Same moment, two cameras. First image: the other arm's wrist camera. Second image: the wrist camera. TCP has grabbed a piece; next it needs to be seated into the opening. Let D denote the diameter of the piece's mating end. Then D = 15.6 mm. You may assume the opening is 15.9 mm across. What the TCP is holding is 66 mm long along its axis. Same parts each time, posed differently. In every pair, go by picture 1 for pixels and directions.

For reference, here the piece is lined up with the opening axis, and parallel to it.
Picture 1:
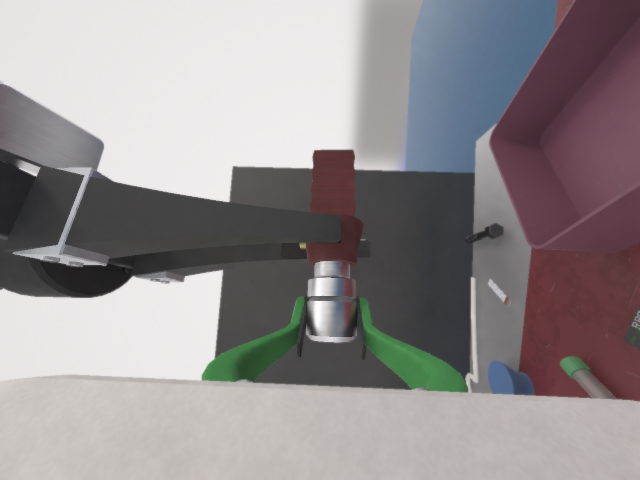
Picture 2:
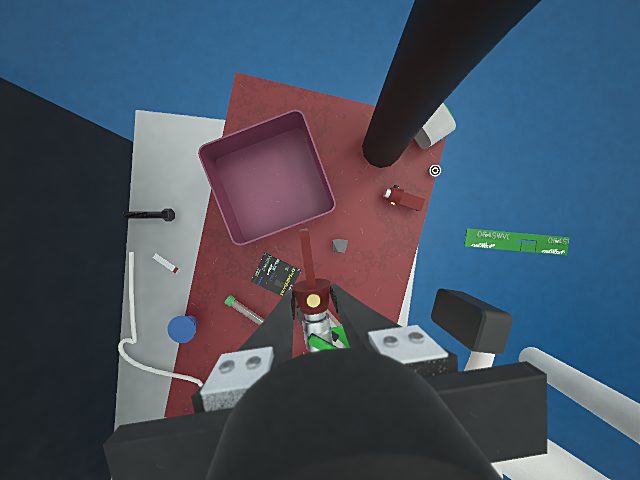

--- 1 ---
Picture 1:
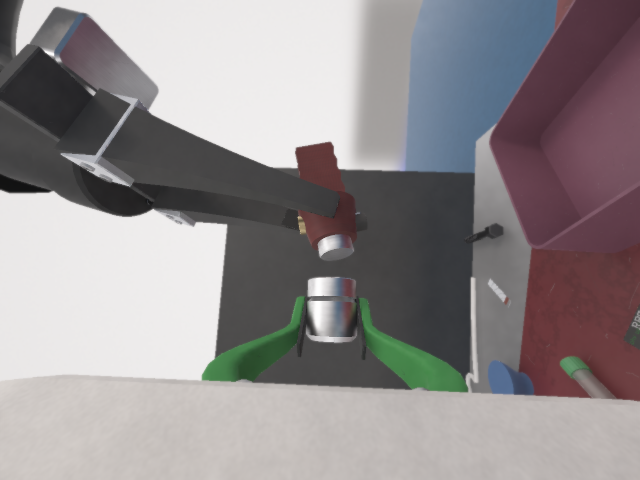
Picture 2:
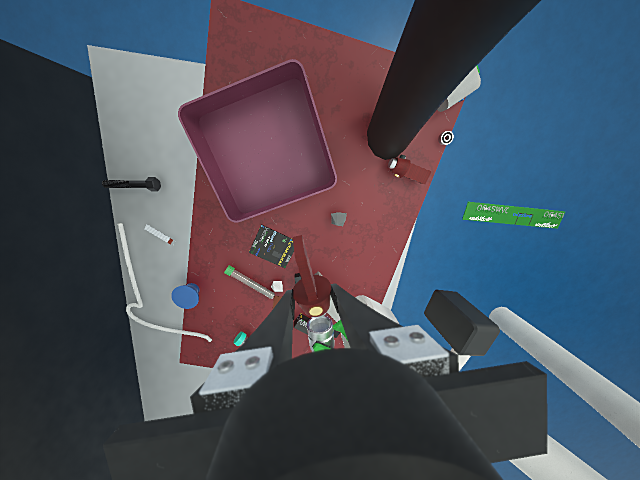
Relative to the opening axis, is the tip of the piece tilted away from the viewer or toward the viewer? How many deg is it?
6° toward

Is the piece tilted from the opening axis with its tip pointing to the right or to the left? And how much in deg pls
12° right
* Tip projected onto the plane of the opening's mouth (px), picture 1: (336, 280)

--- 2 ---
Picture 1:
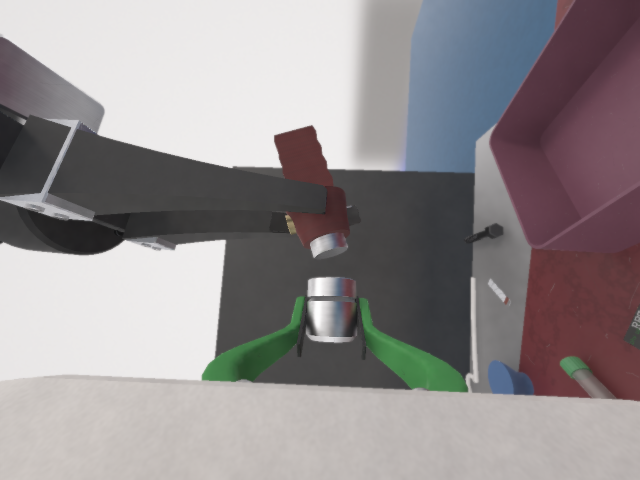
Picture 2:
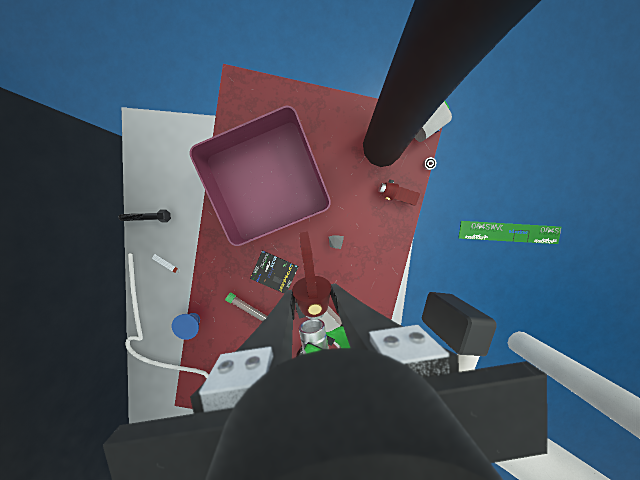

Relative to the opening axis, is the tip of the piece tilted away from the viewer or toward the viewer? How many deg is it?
1° away

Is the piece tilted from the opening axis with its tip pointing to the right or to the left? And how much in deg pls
18° right
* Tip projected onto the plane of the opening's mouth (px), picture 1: (330, 278)

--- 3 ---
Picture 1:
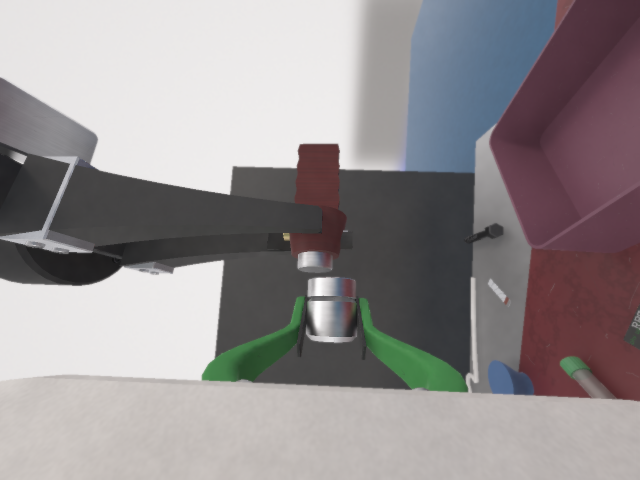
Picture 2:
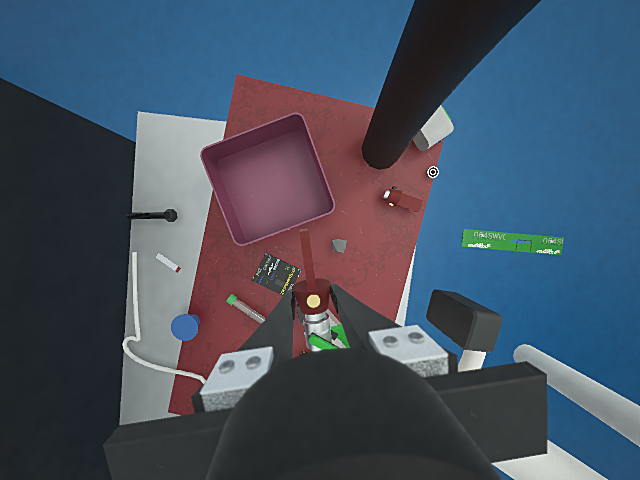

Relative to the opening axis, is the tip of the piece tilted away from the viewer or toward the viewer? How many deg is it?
0°

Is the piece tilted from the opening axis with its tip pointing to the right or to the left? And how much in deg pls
0°
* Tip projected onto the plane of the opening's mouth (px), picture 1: (314, 280)

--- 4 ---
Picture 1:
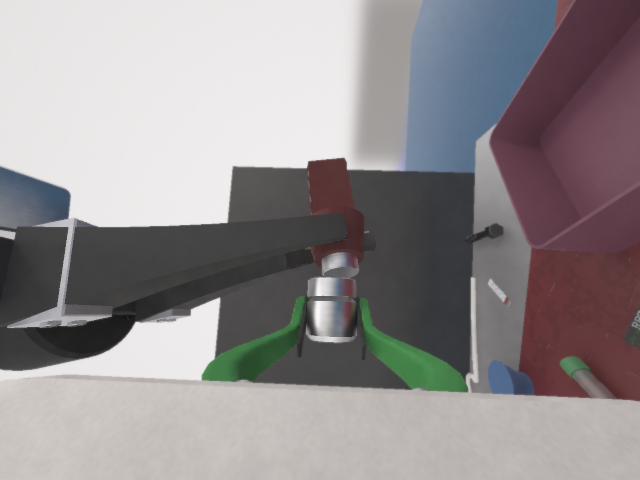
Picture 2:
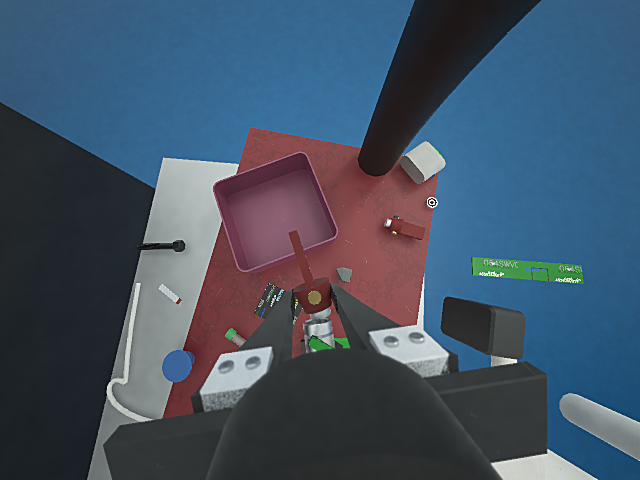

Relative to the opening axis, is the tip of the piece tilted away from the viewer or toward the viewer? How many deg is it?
11° toward

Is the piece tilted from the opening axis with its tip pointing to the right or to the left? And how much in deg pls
7° right
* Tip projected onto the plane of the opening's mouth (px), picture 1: (340, 279)

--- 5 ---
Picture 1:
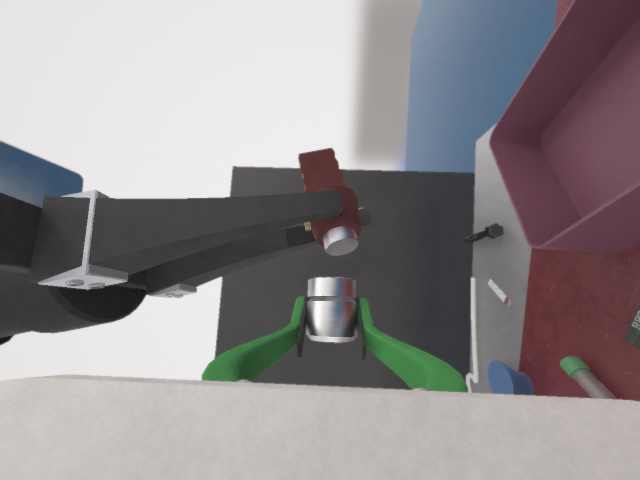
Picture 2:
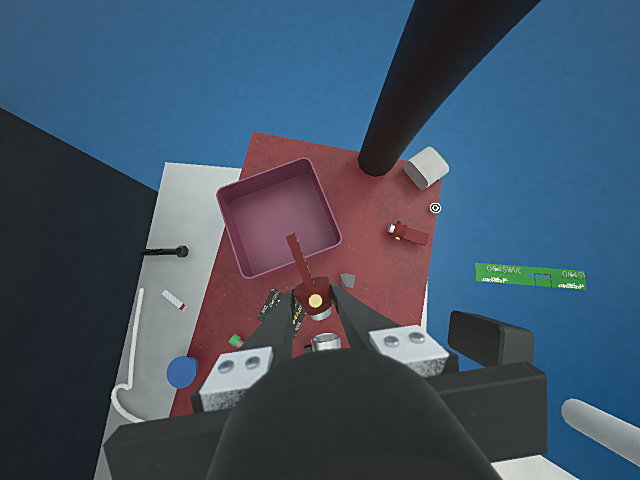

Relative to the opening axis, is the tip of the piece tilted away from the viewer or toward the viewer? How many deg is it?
13° toward

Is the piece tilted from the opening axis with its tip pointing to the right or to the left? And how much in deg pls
14° right
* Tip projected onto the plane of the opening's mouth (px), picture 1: (342, 280)
